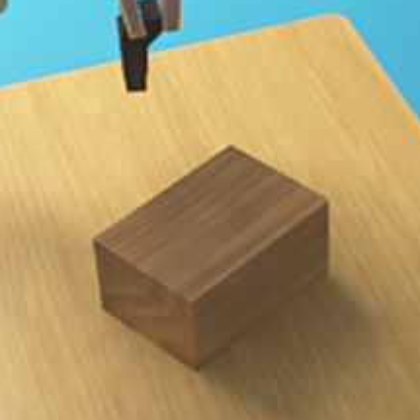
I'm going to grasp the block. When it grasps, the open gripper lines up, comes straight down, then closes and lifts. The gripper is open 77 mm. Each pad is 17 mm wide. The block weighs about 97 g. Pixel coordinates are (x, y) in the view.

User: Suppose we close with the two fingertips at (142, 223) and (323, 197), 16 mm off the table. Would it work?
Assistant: No.
